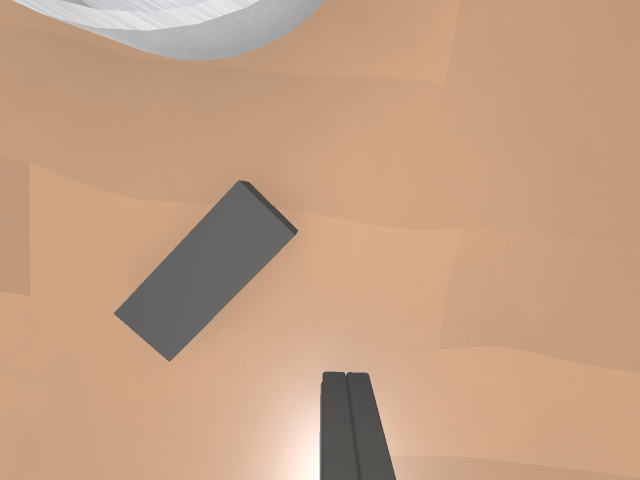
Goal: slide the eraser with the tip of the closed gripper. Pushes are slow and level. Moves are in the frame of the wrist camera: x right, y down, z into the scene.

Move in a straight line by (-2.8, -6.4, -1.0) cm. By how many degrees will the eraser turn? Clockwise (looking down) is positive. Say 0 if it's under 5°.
-35

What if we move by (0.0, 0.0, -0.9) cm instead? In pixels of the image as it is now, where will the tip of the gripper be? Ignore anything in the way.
(347, 406)
